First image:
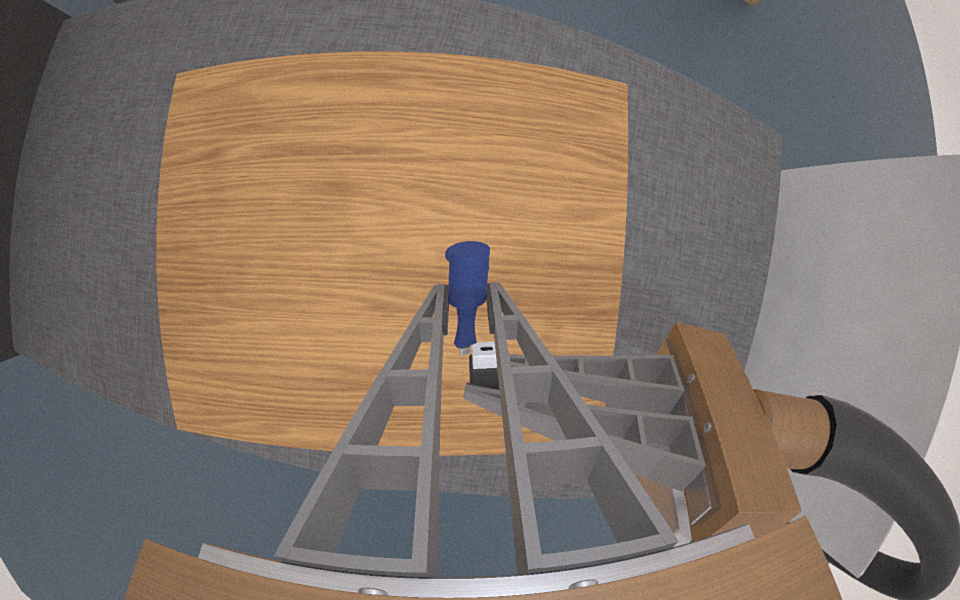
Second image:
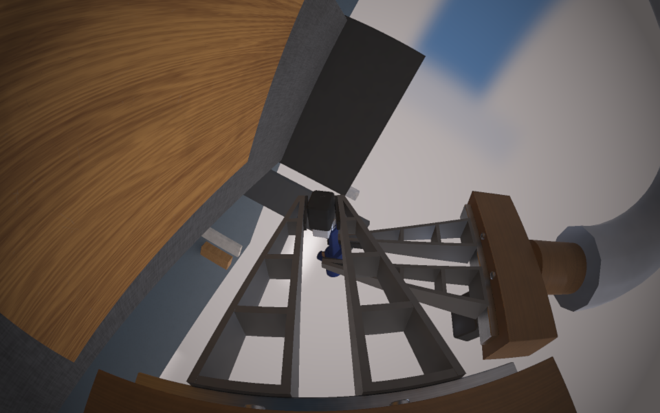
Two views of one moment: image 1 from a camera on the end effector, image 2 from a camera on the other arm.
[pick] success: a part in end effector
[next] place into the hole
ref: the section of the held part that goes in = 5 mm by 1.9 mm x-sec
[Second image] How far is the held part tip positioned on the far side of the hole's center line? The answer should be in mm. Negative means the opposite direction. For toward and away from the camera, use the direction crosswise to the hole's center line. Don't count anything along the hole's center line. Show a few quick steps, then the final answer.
The second image: leading end at [332, 220], hole at [323, 230]
The first image: leading end at [464, 353], hole at [486, 348]
Let g be the gap along the axis, d the offset away from the second image's camera, and s the offset to the right in the second image
s ≈ 5.9 mm
In the second image it looks -5.2 mm out along the axis: 0.68 g - 0.73 d + 0.02 s = -5.2
In the first image it looks -9.2 mm across the axis (right is positive): -0.99 d - 0.17 s = -9.2
Solving: g = 1.1 mm, d = 8.3 mm
Final answer: +8.3
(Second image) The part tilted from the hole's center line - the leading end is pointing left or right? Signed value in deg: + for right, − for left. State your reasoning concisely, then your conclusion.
Leading end at [332, 220]
30 mm back along its center line: [334, 253]
If it were straight, that would be at [333, 251]
The difference has a component of 0.4 px right
At about 1.44 px/mm, that's 0.4 / 1.44 = 0.3 mm
Its tail end leans asin(0.3 / 30) = 1° that way, so its leading end points left
Final answer: -1
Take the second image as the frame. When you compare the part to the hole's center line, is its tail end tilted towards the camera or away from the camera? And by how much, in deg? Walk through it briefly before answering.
Leading end at [332, 220]
30 mm back along its center line: [334, 253]
If it were straight, that would be at [333, 251]
The difference has a component of 2.3 px towards the camera
At about 1.13 px/mm, that's 2.3 / 1.13 = 2.0 mm
Its tail end leans asin(2.0 / 30) = 4° that way, so its leading end points away from the camera
Final answer: 4° towards
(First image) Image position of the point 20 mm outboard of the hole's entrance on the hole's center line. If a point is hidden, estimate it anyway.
[486, 310]
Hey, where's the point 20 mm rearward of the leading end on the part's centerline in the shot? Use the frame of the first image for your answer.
[466, 315]
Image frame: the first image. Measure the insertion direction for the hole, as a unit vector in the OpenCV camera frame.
[0.01, 0.83, 0.55]
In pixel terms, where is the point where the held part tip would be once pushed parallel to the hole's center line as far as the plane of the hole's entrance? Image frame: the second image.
[332, 219]
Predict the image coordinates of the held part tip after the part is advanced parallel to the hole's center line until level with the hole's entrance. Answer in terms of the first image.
[464, 355]
